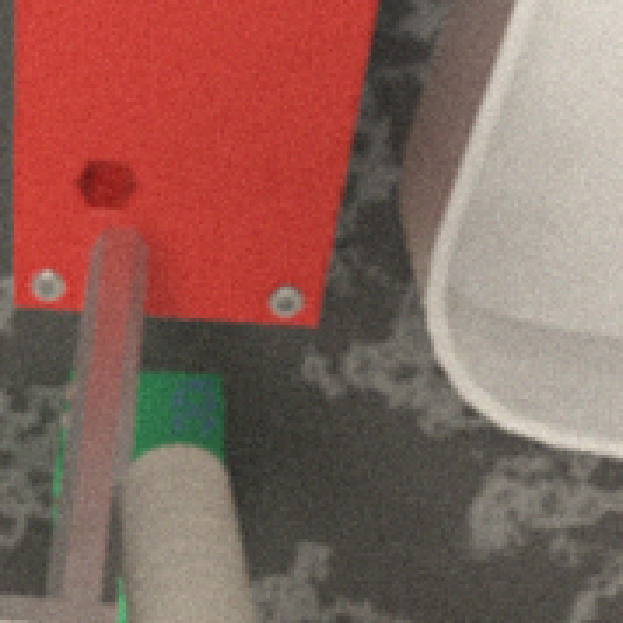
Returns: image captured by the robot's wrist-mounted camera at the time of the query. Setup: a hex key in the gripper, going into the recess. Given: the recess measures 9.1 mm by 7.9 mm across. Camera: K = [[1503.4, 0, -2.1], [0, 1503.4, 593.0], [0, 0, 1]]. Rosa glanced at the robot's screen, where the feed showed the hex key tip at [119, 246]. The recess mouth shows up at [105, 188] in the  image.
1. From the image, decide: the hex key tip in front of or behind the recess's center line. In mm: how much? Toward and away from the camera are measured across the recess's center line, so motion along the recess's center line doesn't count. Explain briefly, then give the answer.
Tip at [119, 246], recess at [105, 188]
Gap along the axis ≈ 10.6 mm
Pushed straight in, it lands at [123, 205]
Its miss has a component of 15.6 px away from the viewer
Scale that way ≈ 6.02 px/mm
Offset = 15.6 / 6.02 = 2.6 mm
Final answer: Behind, 2.6 mm
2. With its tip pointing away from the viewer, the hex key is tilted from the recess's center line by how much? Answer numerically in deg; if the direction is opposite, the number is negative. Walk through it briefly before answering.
If it were straight, the hex key would be seen about 34° from end-on
It's seen about 34° from end-on
Its back end leans 34 - 34 = 0°
Final answer: 0
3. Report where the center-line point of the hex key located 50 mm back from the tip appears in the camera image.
[94, 482]
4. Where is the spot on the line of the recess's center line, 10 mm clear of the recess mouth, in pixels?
[101, 226]
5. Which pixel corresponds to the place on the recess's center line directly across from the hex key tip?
[101, 228]
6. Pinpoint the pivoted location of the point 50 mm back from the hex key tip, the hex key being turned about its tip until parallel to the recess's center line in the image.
[94, 482]
